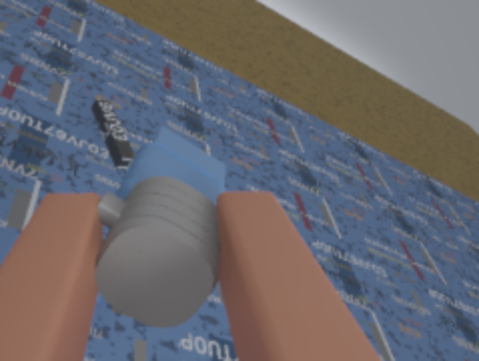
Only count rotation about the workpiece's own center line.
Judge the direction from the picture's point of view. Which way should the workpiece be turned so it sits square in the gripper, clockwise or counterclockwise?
Counterclockwise
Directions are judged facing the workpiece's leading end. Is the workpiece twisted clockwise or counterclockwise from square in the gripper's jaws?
Counterclockwise
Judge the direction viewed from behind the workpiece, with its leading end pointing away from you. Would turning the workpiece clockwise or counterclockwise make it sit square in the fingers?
Counterclockwise
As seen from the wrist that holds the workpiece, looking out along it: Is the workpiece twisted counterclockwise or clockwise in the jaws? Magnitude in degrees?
31 degrees clockwise
